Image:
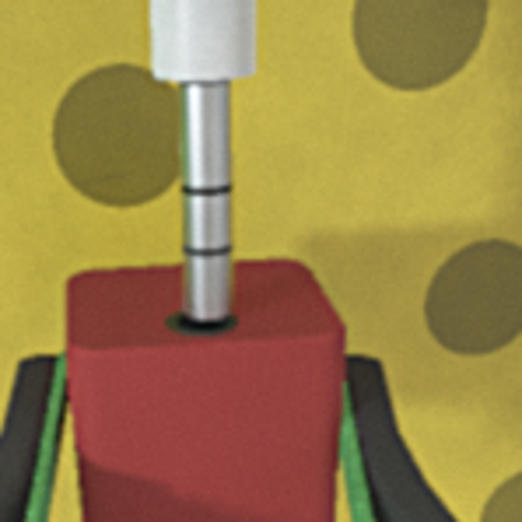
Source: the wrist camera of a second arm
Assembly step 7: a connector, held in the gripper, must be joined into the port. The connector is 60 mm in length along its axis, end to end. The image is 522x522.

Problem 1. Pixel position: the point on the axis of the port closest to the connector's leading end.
[201, 320]

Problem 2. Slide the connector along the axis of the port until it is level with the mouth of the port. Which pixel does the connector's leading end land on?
[209, 318]

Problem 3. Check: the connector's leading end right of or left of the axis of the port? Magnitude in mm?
Right, 0.9 mm

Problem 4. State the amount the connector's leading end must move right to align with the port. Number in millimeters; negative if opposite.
-0.9

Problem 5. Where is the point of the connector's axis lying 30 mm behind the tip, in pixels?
[204, 73]

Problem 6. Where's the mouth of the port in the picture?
[201, 321]

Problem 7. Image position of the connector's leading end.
[209, 316]

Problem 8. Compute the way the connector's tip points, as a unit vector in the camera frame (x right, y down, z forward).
[0.03, 0.89, 0.45]

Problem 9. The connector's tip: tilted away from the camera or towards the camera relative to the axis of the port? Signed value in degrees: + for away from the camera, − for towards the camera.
-2

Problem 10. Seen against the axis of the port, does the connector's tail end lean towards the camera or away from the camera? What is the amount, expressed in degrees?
Away, 2 degrees

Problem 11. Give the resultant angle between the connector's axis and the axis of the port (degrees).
2 degrees
